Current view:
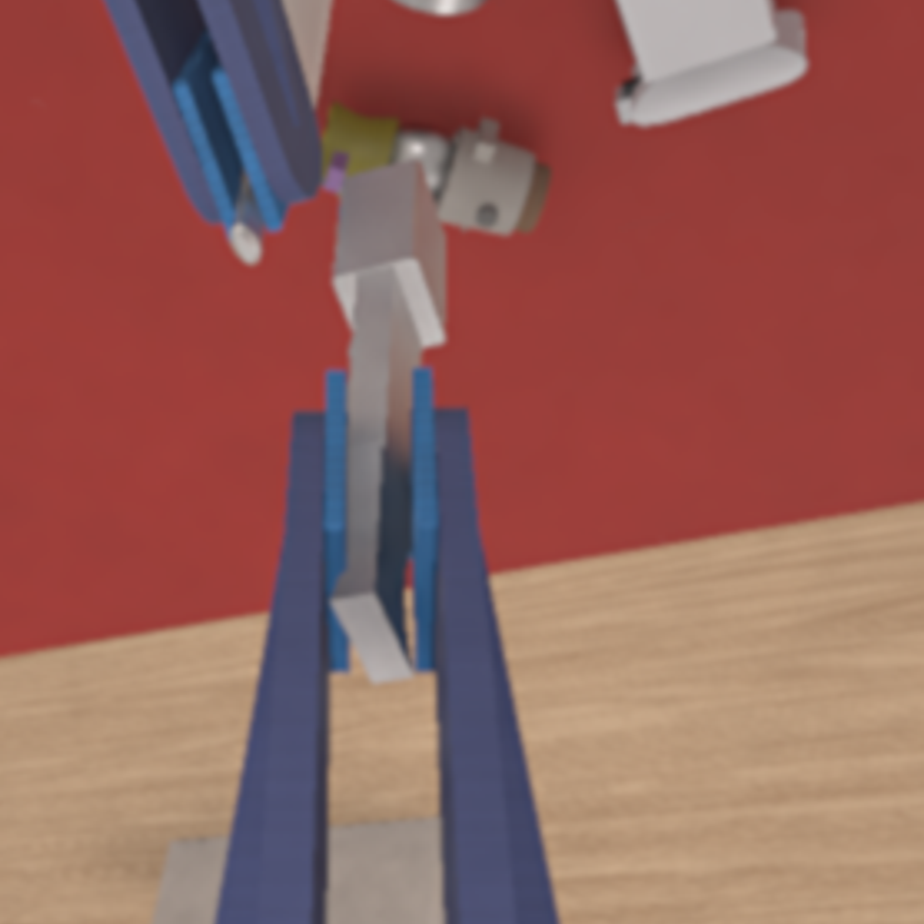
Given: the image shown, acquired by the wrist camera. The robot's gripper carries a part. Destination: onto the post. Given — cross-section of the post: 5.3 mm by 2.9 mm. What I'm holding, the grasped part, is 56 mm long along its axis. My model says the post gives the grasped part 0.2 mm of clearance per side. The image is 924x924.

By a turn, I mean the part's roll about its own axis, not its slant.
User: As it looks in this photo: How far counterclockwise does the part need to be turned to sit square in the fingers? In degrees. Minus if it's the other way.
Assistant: -16
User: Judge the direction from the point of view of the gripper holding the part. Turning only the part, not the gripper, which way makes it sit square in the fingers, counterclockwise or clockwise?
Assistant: Clockwise
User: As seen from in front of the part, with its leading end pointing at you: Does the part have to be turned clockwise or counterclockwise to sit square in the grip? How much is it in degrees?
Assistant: Counterclockwise, 16°
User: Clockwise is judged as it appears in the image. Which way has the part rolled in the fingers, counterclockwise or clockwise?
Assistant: Counterclockwise
